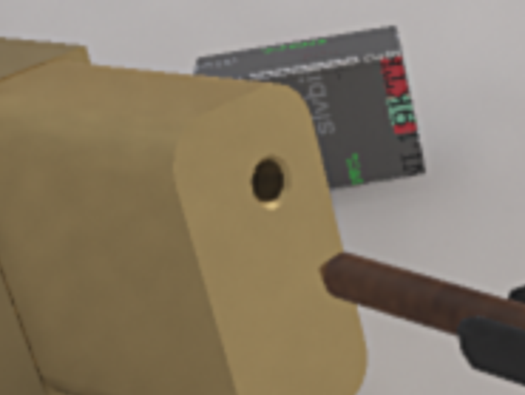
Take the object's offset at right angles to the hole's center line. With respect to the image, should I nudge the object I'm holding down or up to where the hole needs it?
up
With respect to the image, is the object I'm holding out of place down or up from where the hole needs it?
down
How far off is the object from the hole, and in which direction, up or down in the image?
9 mm down
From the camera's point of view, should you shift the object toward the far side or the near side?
The far side
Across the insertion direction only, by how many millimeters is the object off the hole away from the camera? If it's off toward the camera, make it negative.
-14 mm
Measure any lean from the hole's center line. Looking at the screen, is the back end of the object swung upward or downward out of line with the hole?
downward
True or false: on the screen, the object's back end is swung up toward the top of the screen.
False
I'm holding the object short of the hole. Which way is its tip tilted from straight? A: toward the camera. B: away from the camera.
B
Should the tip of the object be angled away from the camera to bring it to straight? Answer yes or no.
no
